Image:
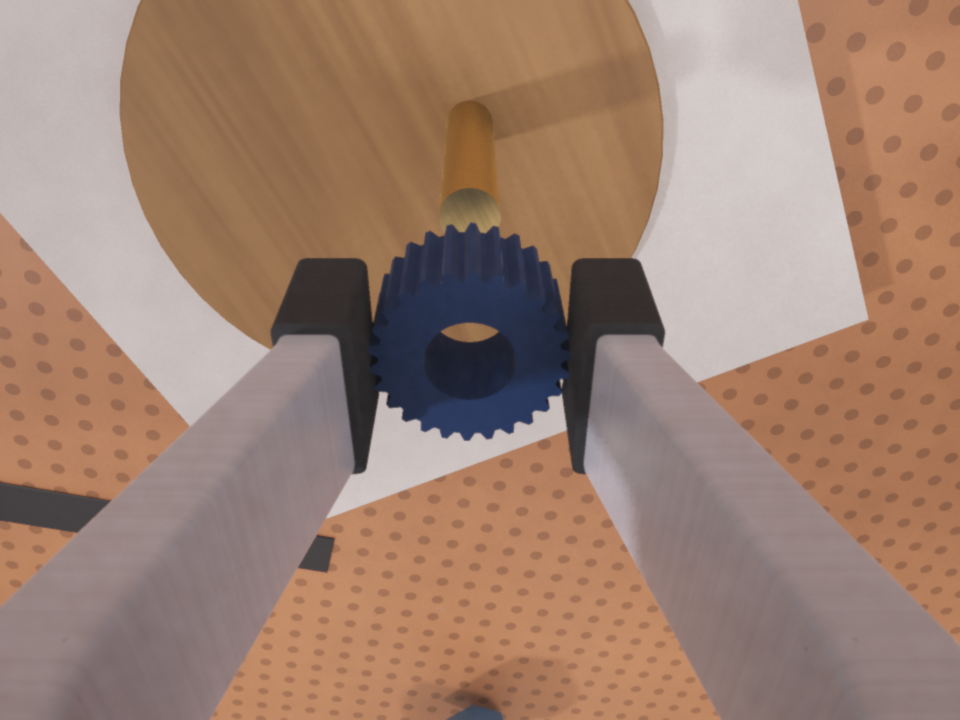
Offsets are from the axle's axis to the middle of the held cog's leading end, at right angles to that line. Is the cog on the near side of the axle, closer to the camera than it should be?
No
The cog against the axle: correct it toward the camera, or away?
toward the camera
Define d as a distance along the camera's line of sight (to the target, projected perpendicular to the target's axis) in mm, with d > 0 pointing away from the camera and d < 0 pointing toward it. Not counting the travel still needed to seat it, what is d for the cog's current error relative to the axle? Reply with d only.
1.1
